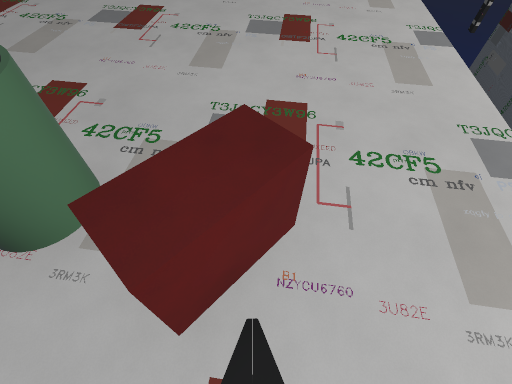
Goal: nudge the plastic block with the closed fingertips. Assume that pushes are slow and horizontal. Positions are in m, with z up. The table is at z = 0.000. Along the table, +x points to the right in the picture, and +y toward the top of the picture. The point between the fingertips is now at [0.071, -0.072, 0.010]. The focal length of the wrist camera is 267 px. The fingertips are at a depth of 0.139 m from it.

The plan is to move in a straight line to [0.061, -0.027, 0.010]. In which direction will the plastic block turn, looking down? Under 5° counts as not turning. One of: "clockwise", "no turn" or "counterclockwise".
counterclockwise
